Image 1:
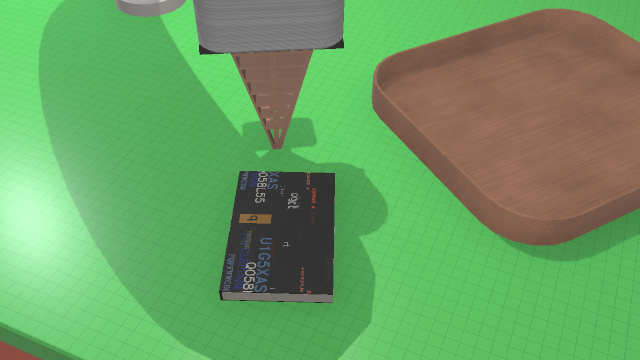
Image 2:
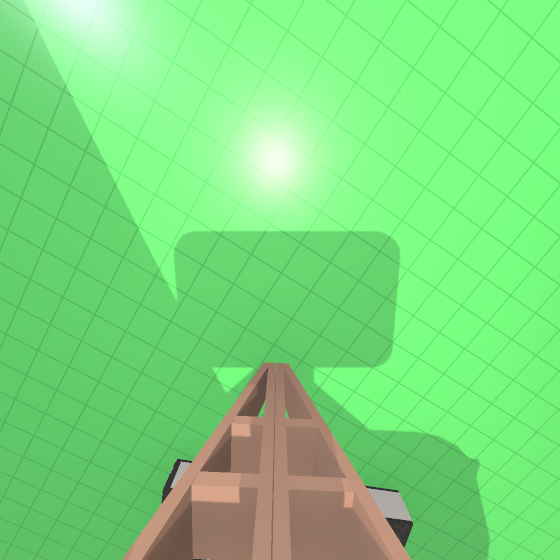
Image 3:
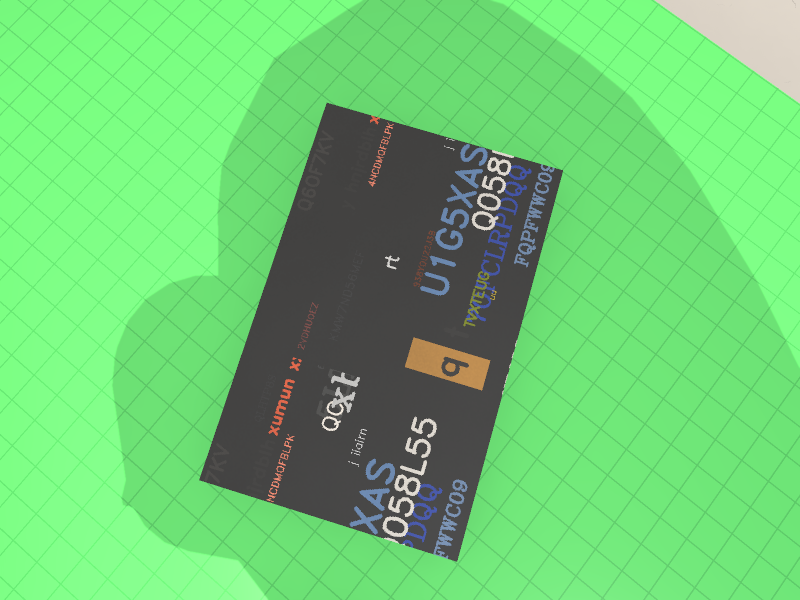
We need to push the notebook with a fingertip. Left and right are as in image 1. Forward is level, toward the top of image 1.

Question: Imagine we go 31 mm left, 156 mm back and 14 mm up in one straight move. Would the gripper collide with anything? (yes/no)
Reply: yes
